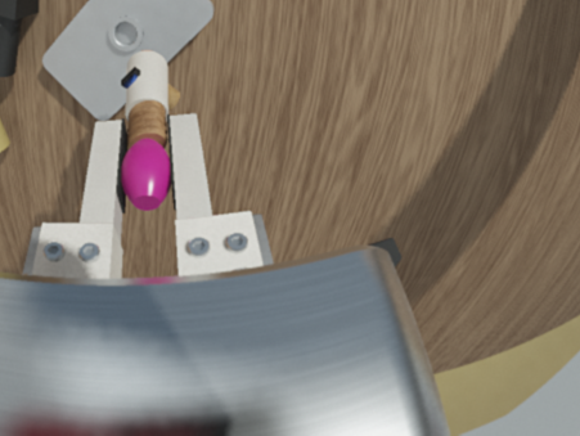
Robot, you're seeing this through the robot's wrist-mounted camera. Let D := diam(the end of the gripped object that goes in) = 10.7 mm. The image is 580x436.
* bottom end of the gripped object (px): (147, 61)
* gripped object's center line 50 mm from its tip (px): (146, 154)
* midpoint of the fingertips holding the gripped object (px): (147, 128)
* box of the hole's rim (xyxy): [114, 22, 136, 45]
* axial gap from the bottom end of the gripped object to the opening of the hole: 28.2 mm
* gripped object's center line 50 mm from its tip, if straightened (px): (106, 111)

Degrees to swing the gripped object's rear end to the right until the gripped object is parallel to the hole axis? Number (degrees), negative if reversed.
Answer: -12

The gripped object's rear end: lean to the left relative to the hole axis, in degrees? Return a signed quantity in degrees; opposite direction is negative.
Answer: -12

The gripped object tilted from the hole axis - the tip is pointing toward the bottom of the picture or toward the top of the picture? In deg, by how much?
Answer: up, 16 degrees

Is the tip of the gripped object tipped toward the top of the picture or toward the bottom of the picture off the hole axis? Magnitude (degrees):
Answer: up, 16 degrees

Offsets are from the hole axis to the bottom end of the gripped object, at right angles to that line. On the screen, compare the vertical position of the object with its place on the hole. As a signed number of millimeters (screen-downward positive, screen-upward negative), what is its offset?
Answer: +4.4 mm
